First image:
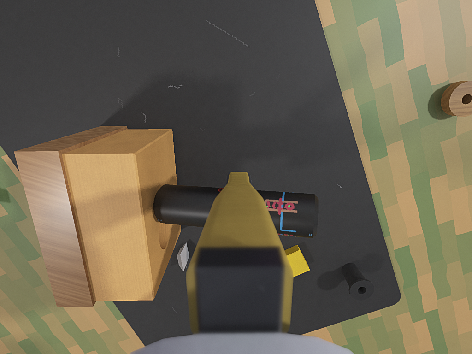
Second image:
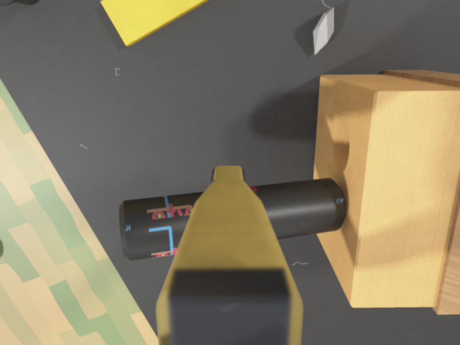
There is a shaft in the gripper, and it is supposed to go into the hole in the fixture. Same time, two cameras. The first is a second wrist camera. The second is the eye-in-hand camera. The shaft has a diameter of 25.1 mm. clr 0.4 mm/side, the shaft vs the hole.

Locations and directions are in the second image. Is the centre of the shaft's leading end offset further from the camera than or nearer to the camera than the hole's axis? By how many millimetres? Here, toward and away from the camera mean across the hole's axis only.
nearer, 1.1 mm
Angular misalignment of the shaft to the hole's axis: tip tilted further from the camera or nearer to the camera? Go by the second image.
further
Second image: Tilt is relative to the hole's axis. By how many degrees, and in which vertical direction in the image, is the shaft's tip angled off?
5° up
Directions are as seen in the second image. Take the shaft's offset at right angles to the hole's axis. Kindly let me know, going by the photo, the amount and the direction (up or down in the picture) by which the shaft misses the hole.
Down, 27.6 mm
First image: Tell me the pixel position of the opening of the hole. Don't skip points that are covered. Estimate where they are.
(164, 230)
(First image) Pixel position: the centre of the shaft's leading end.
(162, 203)
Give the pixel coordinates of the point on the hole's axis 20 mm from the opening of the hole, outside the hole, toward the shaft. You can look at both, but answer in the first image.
(192, 230)
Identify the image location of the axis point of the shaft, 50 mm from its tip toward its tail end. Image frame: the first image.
(236, 209)
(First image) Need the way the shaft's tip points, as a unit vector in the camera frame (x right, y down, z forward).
[-0.97, -0.05, 0.23]
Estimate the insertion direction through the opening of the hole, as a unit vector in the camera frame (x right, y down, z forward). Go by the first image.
[-1.00, 0.01, 0.00]
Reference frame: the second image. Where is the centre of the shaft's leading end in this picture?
(334, 203)
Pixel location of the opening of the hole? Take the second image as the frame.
(340, 145)
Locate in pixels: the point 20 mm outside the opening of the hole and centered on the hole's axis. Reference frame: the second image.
(298, 145)
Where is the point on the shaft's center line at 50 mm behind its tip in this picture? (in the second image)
(231, 216)
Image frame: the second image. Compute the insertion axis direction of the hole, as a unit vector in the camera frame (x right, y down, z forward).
[1.00, -0.01, 0.00]
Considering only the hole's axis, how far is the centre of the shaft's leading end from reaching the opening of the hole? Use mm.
3.6 mm
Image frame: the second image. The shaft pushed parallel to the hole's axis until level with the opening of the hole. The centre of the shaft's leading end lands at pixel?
(342, 203)
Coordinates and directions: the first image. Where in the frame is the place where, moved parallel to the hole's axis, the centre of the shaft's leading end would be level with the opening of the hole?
(156, 203)
